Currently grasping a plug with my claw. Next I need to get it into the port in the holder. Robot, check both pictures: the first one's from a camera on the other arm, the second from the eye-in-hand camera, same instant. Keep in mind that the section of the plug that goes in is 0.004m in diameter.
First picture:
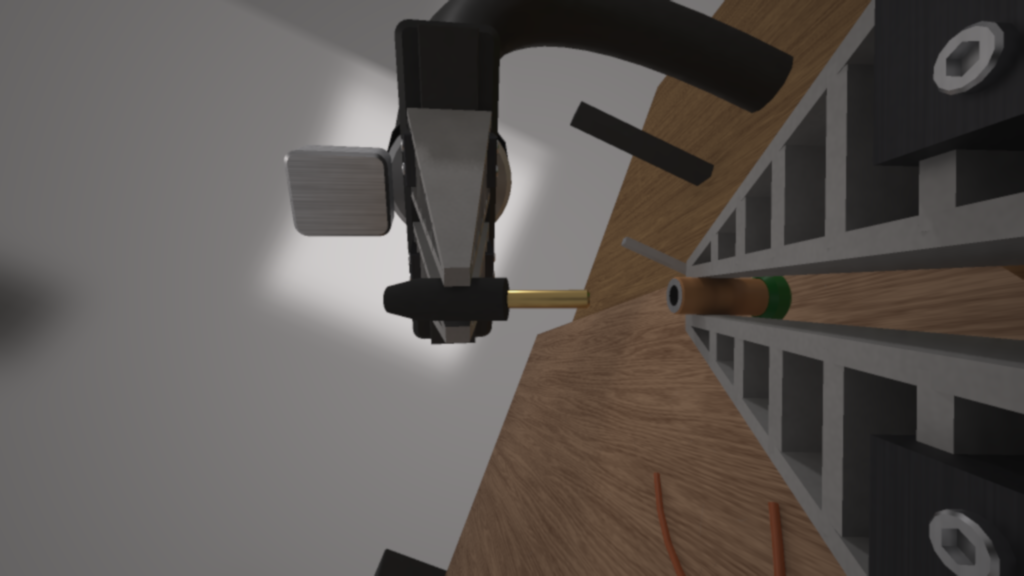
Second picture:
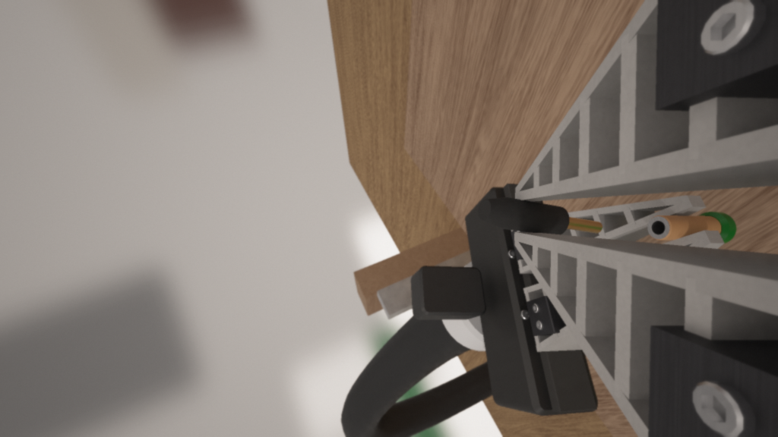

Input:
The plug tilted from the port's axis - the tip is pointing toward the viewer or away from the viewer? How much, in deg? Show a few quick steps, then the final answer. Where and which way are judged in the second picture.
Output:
Tip at (598, 227)
30 mm back along its center line: (526, 216)
If it were straight, that would be at (514, 226)
The difference has a component of 9.6 px toward the viewer
At about 1.7 px/mm, that's 9.6 / 1.7 = 5.6 mm
Its rear end leans asin(5.6 / 30) = 11° that way, so its tip points away from the viewer
=> away, 11°

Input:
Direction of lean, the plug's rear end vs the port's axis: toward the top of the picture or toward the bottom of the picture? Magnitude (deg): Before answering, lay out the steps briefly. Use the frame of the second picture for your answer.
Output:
Tip at (598, 227)
30 mm back along its center line: (526, 216)
If it were straight, that would be at (514, 226)
The difference has a component of 10.3 px toward the top of the picture
At about 3.15 px/mm, that's 10.3 / 3.15 = 3.3 mm
Its rear end leans asin(3.3 / 30) = 6° that way, so its tip points toward the bottom of the picture
=> up, 6°

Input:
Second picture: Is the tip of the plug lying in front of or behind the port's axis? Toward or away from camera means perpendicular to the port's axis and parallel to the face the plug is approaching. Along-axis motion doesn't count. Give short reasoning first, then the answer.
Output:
The second picture: tip at (598, 227), port at (658, 227)
The first picture: tip at (589, 299), port at (674, 295)
Let g be the gap along the axis, d the offset away from the second picture's camera, and s the offset downward in the second picture
s ≈ 0.1 mm
In the second picture it looks 15.5 mm out along the axis: 0.67 g + 0.74 d = 15.5
In the first picture it looks 16.7 mm out along the axis: 0.91 g - 0.38 d - 0.17 s = 16.7
Solving: g = 19.7 mm, d = 3.1 mm
=> behind
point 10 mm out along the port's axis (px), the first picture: (629, 294)
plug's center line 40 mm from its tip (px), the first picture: (411, 299)
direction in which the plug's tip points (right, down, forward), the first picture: [0.99, -0.01, -0.16]
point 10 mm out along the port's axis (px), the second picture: (631, 227)
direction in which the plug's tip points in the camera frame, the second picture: [0.94, 0.12, 0.31]
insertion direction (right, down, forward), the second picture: [0.99, 0.01, 0.13]
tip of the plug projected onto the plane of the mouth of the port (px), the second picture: (649, 228)
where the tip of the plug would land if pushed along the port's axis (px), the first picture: (679, 300)

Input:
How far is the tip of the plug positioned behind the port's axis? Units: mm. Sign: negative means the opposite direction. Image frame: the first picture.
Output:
-2.9

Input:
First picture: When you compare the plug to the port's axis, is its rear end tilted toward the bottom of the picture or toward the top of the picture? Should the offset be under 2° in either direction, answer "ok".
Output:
ok

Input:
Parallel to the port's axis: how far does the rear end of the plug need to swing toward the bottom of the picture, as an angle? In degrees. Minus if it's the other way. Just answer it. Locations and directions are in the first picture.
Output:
-1
